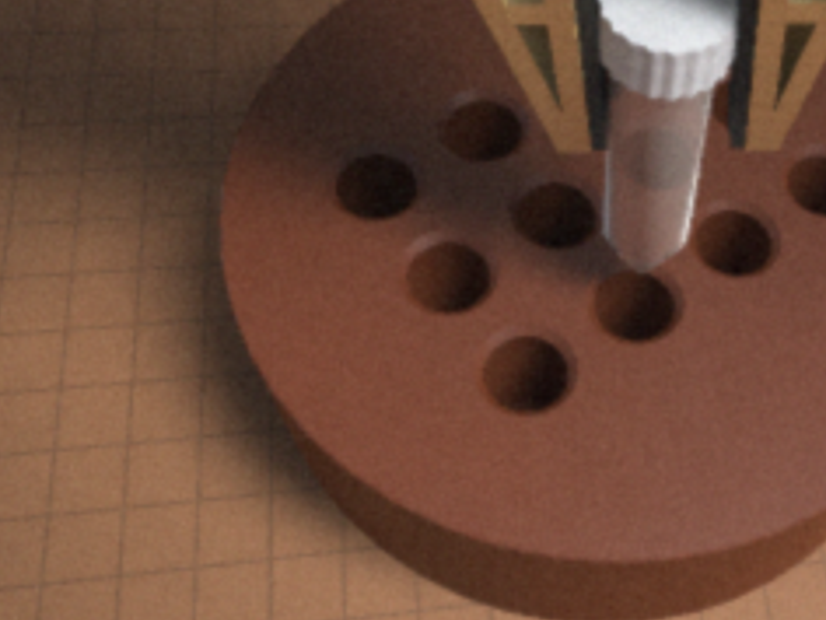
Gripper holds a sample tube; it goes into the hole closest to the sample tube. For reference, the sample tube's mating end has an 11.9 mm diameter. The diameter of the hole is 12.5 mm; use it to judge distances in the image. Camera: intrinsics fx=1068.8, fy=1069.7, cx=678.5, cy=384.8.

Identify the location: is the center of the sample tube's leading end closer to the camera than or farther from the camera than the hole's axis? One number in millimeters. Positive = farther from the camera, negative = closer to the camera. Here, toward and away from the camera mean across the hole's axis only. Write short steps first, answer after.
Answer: Tip at [641, 264], hole at [635, 300]
Gap along the axis ≈ 5.3 mm
Pushed straight in, it lands at [638, 283]
Its miss has a component of 18.2 px farther from the camera
Scale that way ≈ 5.64 px/mm
Offset = 18.2 / 5.64 = 3.2 mm
So: 3.2
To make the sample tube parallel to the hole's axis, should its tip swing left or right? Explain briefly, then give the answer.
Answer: Tip at [641, 264]
50 mm back along its center line: [667, 22]
If it were straight, that would be at [682, 12]
The difference has a component of 12.5 px left
At about 9.42 px/mm, that's 12.5 / 9.42 = 1.3 mm
Its top leans asin(1.3 / 50) = 1° that way, so its tip points right
So: left
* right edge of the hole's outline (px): [675, 307]
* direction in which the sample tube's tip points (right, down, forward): [-0.09, 0.41, 0.91]
